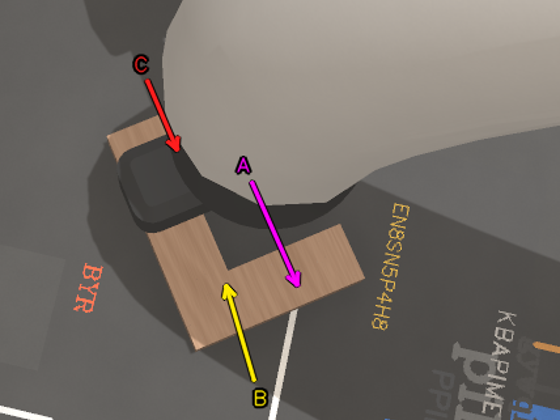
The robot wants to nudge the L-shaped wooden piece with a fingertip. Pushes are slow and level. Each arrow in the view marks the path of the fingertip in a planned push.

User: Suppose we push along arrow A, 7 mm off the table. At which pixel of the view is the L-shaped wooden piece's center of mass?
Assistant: (217, 247)

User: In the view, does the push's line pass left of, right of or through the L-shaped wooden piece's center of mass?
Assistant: Right of it

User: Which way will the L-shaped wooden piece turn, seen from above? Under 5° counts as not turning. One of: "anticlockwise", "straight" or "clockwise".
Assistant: clockwise
